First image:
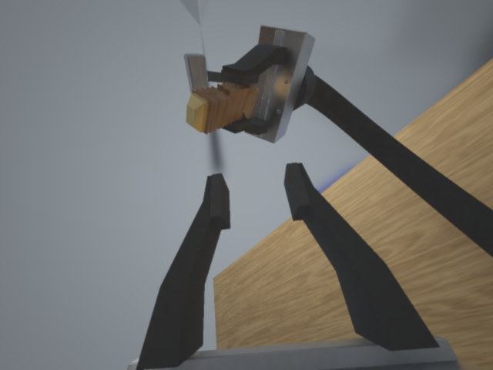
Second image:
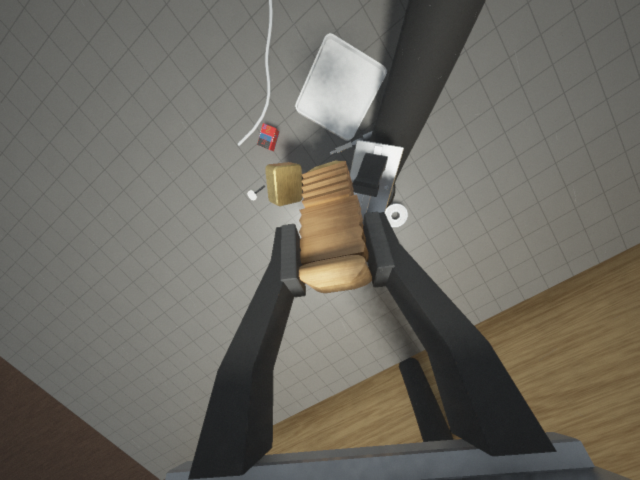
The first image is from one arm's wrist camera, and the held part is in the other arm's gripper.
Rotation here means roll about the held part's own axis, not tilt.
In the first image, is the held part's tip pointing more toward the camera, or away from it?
Toward
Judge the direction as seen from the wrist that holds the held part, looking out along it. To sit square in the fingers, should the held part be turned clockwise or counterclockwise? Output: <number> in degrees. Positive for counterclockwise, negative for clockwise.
-13
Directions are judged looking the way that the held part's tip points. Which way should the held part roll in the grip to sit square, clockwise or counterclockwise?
Clockwise
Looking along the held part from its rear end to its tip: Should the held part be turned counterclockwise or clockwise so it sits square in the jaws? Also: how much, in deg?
13° clockwise
